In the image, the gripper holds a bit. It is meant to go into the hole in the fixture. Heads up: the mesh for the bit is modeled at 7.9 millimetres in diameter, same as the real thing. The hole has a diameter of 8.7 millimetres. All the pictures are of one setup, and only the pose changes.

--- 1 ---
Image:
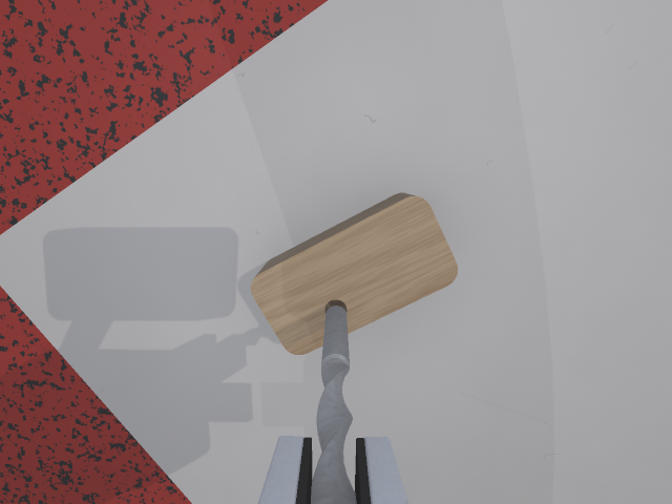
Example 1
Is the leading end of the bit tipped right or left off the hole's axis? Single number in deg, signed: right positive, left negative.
0

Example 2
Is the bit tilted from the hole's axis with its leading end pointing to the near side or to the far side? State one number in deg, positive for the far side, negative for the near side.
0

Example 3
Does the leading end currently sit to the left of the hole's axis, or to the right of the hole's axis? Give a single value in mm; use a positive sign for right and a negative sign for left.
0

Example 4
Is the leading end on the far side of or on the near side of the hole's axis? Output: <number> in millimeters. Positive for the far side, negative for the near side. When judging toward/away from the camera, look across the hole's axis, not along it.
0
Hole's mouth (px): (335, 309)

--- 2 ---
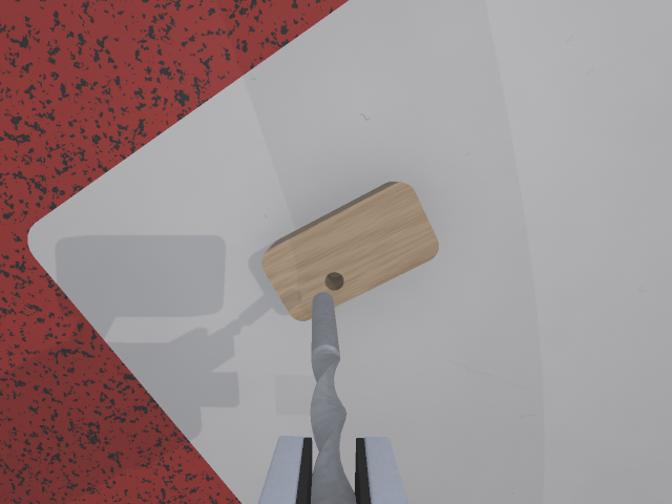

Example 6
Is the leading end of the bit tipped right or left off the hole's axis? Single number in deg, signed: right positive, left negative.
-4

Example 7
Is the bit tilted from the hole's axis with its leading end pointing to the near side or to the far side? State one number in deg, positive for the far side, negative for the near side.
-4

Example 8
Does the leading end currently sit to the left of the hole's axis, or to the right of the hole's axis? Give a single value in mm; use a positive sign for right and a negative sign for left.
-4

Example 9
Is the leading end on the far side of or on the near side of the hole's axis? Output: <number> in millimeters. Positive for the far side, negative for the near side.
-1
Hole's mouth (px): (334, 281)

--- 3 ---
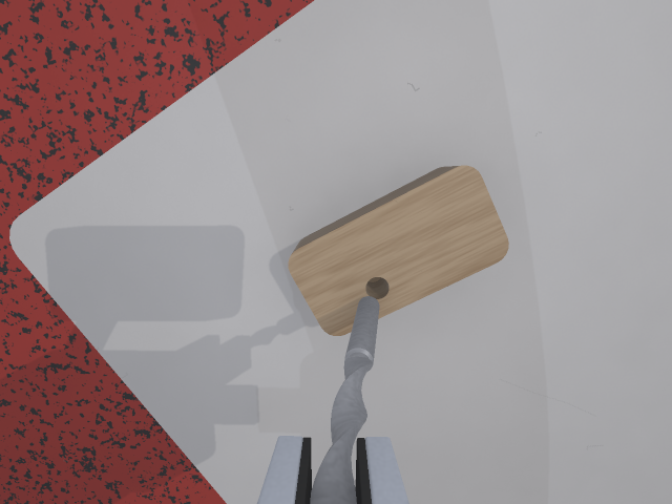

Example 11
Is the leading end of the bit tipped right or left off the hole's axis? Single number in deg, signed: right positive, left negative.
9

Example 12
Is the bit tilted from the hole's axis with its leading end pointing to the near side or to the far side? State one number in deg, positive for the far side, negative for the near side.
-1

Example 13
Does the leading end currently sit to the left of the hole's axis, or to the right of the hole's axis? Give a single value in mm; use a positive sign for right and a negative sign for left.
-5

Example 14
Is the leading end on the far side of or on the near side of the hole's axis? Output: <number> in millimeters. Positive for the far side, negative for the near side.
5
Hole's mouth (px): (377, 288)

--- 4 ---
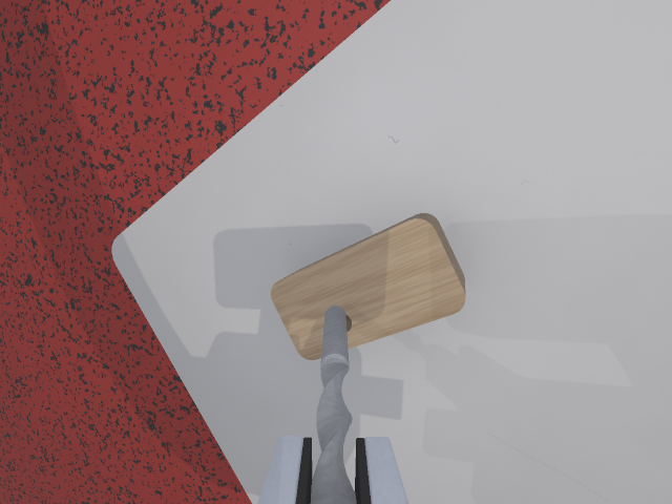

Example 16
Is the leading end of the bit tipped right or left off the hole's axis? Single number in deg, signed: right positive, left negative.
-20

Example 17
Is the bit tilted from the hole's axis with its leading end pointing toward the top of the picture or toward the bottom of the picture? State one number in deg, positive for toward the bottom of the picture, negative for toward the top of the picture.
-1

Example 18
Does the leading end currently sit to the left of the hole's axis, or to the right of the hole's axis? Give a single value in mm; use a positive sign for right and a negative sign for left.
1

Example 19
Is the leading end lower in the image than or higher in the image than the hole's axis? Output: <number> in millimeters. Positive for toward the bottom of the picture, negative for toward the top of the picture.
-8
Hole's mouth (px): (341, 323)

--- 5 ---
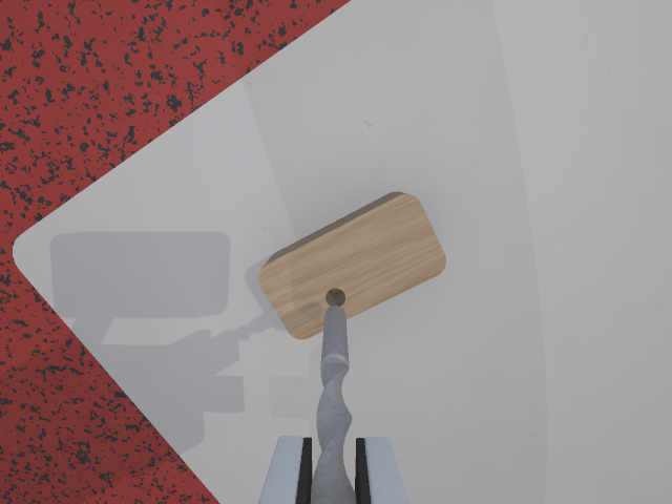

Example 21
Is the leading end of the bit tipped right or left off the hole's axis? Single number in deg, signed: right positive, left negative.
0

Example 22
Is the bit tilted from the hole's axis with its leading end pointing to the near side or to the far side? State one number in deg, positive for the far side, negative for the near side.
0

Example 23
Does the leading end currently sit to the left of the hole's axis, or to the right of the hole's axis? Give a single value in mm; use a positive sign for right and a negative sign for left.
0

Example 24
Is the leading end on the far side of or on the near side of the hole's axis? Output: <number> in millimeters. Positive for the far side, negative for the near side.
0
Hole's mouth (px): (335, 297)

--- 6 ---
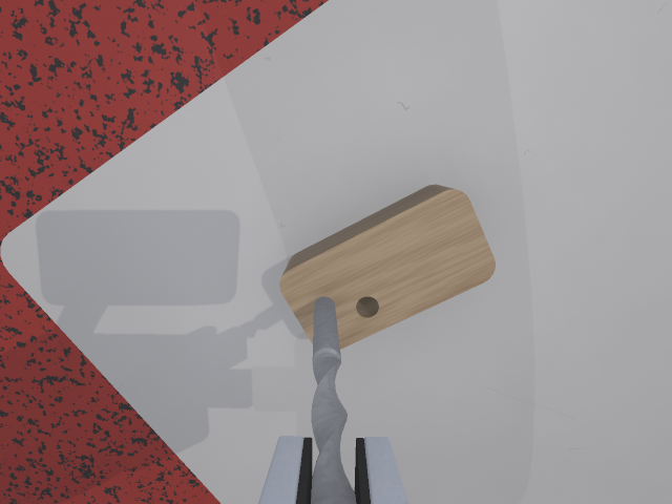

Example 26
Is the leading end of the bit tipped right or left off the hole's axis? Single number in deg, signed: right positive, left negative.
-3

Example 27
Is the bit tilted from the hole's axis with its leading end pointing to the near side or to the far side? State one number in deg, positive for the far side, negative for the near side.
-1

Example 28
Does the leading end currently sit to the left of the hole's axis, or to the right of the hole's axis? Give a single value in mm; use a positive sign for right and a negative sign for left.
-16

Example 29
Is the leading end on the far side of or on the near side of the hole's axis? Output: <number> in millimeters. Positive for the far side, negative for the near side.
-2
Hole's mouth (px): (367, 307)

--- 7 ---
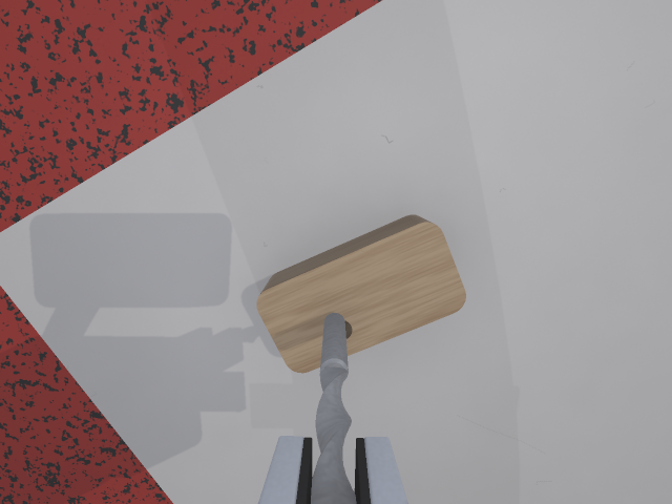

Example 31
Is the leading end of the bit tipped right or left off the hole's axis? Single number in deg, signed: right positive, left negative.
0

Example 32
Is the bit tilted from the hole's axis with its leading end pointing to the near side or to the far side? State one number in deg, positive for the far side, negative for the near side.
2

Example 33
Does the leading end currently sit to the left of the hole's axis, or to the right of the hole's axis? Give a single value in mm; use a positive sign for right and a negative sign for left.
-2

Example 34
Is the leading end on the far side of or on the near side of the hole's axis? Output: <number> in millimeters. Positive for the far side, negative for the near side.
-4
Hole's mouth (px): (341, 330)

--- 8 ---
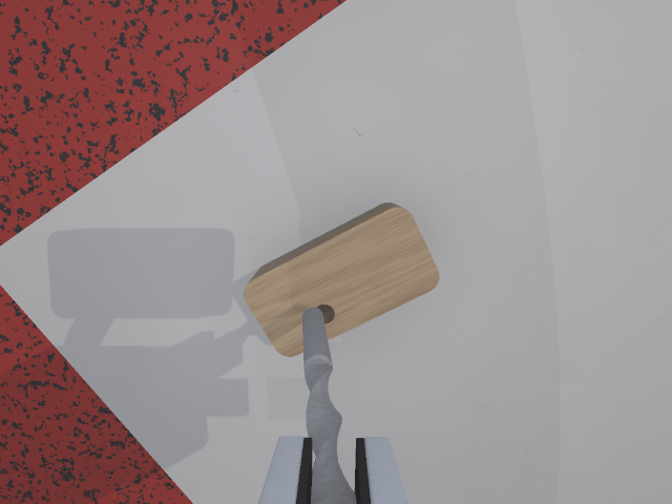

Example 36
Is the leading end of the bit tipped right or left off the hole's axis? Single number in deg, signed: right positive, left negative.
-6

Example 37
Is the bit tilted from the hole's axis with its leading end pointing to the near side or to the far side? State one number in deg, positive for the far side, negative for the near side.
1

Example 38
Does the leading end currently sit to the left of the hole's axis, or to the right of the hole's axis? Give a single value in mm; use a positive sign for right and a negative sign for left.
-4

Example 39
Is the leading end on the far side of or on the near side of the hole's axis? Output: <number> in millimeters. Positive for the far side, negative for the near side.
-4
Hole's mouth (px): (324, 314)
